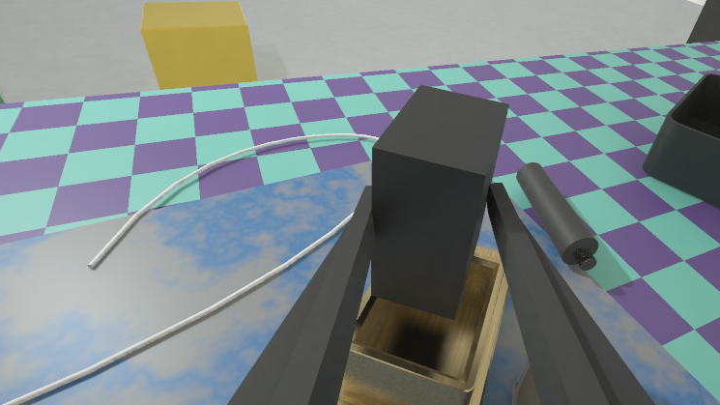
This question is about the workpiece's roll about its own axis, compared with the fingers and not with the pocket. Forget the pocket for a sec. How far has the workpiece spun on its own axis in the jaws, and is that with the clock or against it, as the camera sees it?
17 degrees with the clock
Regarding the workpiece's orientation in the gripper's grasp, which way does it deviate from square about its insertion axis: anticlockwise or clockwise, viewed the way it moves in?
Clockwise
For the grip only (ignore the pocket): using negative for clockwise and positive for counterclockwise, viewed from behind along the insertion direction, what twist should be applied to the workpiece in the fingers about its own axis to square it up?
17°
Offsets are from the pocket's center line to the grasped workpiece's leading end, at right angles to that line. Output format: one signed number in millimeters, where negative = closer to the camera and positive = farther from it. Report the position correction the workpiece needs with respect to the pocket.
-16
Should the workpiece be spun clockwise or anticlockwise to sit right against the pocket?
clockwise
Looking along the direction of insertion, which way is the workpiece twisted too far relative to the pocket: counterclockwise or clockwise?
counterclockwise
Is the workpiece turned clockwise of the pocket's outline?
No.
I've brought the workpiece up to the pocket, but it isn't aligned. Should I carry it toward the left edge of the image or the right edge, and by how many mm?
The right edge, 3 mm
